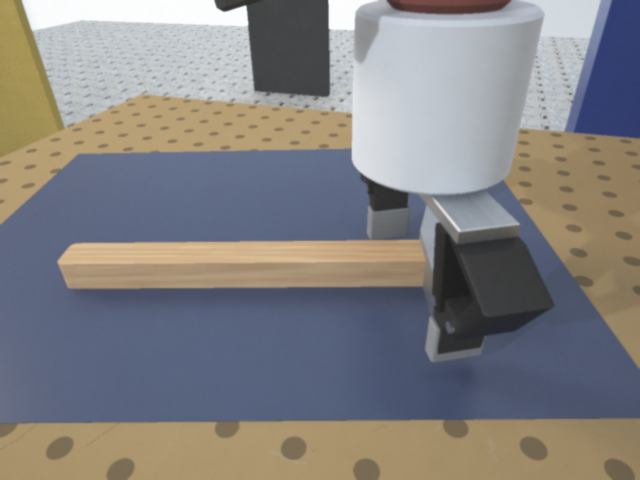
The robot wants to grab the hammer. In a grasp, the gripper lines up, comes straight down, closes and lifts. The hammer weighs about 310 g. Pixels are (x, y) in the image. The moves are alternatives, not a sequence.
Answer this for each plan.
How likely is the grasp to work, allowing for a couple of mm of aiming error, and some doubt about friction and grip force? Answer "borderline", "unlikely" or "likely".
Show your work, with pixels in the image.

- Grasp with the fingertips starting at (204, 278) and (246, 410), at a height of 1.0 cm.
Way in: a finger hits the hammer at (223, 263).
Answer: unlikely

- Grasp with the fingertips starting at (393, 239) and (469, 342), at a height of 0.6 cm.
Way in: clear.
The fingers overlap it by 1.7 cm from their tips.
Width at the pads: 5.6 cm
Once gripped, the pads press on it about 15° from head-on.
Weight: about 310 g
Center of mass: (416, 262), 0.9 cm horizontally from the middle of where it's gripped
The pads can hold that.
Answer: likely

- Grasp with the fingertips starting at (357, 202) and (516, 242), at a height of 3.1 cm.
Way in: clear.
Between the pads: nothing. They close 0.8 cm short of it.
Answer: unlikely
